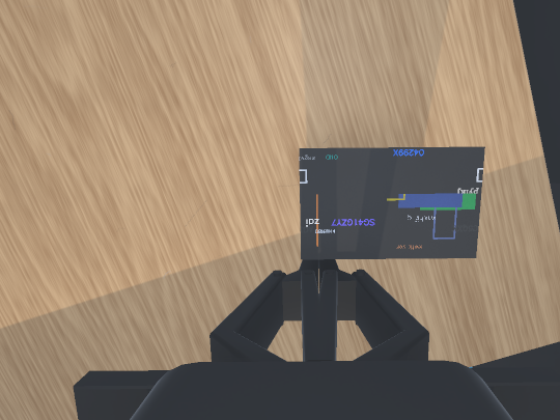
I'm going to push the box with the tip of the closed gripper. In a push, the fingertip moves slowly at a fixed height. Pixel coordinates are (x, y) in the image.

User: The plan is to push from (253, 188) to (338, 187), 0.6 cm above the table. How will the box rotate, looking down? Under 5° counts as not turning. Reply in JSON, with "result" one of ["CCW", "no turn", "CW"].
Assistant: {"result": "no turn"}
